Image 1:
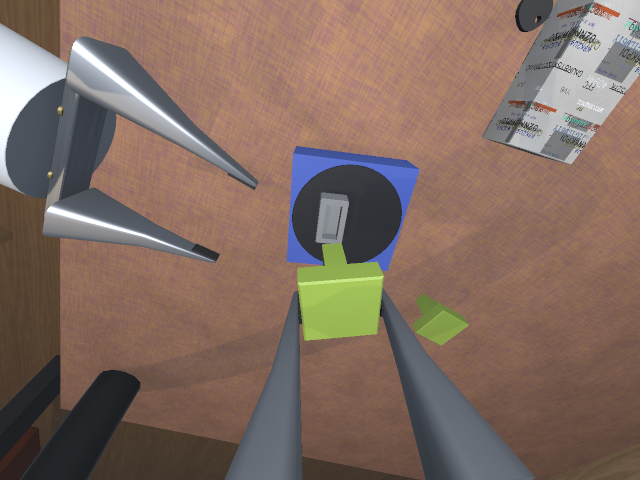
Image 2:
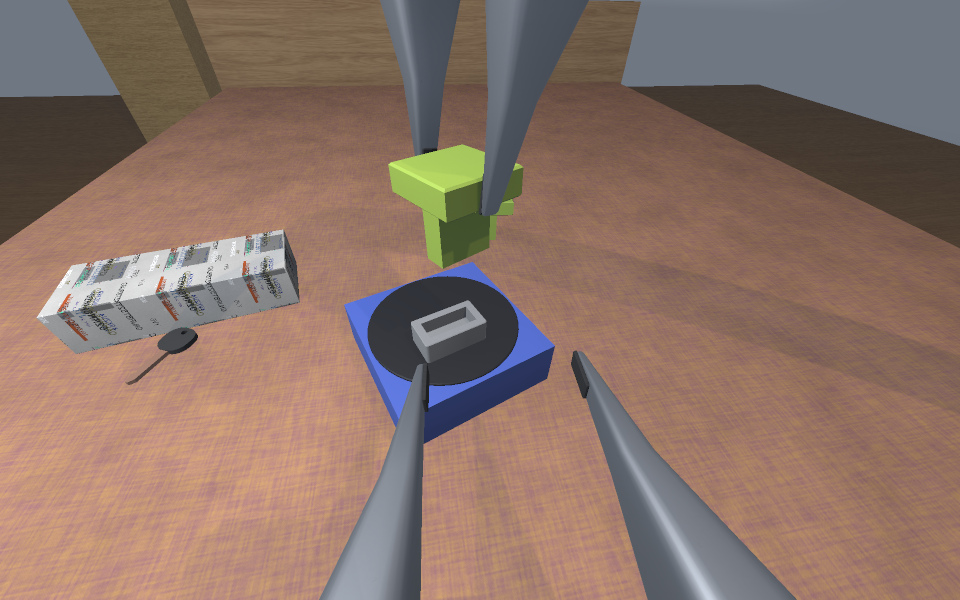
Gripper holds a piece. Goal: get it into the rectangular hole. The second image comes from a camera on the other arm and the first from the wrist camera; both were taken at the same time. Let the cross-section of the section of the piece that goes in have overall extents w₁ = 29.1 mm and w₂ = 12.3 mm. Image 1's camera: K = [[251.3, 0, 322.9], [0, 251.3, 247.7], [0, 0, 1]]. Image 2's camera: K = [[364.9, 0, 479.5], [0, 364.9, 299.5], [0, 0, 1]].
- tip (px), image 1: [332, 262]
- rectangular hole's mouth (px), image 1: [331, 223]
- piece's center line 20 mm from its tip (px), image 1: [335, 282]
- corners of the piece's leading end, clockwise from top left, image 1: [321, 244], [341, 242], [341, 279], [323, 280]
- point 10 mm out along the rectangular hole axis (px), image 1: [332, 228]
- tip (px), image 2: [459, 252]
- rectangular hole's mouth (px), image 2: [448, 321]
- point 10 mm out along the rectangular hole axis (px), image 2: [448, 308]
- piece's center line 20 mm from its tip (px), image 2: [457, 215]
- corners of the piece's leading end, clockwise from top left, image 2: [428, 258], [474, 238], [489, 247], [442, 268]
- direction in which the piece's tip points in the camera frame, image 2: [0.01, 0.78, 0.63]
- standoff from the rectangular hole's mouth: 45 mm
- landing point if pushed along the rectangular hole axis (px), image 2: [460, 318]
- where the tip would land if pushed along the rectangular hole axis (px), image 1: [329, 230]
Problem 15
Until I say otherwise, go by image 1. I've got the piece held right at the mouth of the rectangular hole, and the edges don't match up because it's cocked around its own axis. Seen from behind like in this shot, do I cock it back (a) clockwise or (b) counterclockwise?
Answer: a
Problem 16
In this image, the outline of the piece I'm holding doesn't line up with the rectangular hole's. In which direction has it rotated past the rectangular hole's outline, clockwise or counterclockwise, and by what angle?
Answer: Counterclockwise, 9.4°.
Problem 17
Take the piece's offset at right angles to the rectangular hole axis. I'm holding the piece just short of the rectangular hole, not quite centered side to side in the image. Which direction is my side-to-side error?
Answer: Leftward.
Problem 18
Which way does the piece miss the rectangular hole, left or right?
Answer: left
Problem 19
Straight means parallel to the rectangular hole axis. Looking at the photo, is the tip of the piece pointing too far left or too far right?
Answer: It's pointing too far left.
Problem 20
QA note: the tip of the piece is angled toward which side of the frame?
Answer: Left
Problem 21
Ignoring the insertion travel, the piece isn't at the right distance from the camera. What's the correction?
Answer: Bring it closer to the camera.
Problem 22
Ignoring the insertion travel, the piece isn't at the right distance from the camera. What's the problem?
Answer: It's too far from the camera.
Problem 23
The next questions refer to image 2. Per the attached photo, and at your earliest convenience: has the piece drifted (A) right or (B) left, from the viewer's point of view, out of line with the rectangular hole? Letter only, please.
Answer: A
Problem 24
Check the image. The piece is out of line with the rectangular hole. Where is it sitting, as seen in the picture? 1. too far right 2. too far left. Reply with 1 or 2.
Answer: 1
